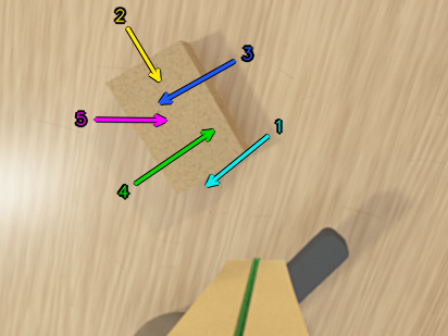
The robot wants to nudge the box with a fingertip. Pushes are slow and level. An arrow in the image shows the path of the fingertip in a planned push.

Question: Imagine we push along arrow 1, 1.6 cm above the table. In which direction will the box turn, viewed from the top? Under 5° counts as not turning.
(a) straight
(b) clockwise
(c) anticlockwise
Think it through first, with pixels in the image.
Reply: The push goes from (267, 136) to (207, 184).
In the image, it goes mostly left.
The center of mass is at (183, 119).
The push's line passes below the center of mass.
Pushing left, below the center of mass, turns it clockwise.
Answer: b
